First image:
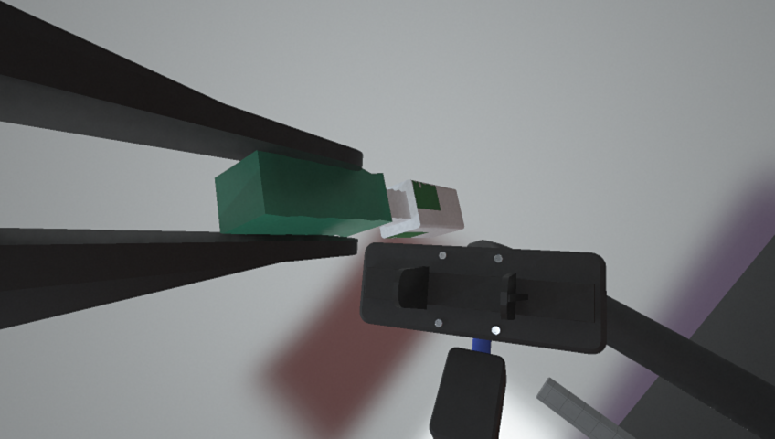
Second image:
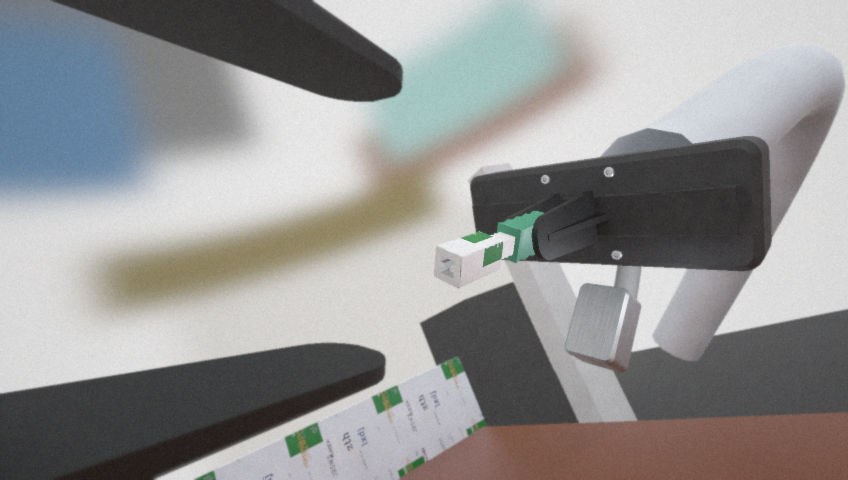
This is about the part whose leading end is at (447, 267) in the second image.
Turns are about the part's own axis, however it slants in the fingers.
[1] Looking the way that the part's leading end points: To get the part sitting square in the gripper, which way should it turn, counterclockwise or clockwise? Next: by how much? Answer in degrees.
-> 17° clockwise
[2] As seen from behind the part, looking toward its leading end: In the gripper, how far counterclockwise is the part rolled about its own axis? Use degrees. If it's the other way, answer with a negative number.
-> 17
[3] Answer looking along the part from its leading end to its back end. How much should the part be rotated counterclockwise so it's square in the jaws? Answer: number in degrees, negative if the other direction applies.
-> 17
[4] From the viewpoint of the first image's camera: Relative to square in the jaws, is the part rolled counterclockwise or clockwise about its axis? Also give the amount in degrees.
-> 17° counterclockwise
